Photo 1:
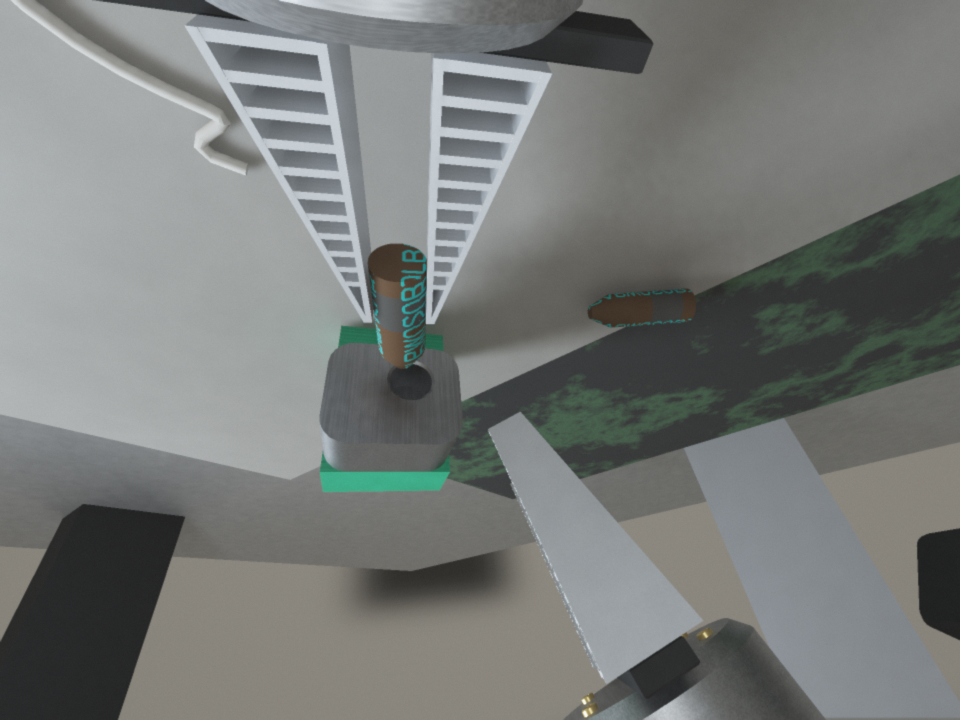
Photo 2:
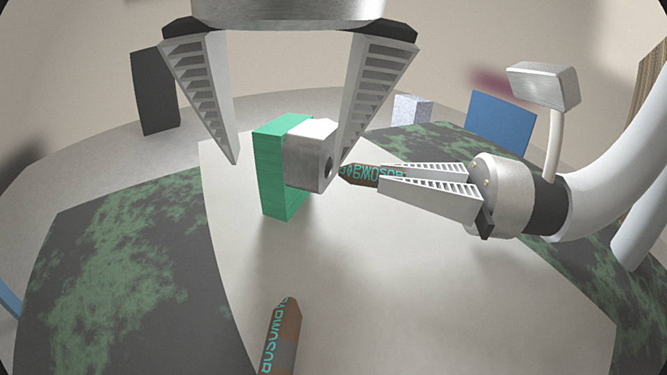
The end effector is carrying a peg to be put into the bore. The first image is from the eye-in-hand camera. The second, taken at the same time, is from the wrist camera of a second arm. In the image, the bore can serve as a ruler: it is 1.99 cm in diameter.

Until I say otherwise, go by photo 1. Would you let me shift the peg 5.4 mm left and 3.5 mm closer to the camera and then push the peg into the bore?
No. That move goes the wrong way. Swing the peg's tail end 8° right, pivoting on its tip. Shift the peg 5.4 mm right and 3.5 mm closer to the camera. Then slide it straight in.
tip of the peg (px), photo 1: (403, 362)
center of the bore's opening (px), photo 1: (411, 379)
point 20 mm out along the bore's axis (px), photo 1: (417, 354)
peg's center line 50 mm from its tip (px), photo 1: (398, 279)
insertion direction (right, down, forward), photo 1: [-0.26, 0.58, 0.77]
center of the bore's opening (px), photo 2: (329, 167)
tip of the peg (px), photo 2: (338, 171)
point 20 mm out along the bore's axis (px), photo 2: (351, 172)
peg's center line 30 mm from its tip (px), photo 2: (372, 176)
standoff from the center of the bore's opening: 7.5 mm
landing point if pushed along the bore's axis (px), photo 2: (330, 169)
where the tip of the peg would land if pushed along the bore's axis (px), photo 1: (401, 371)
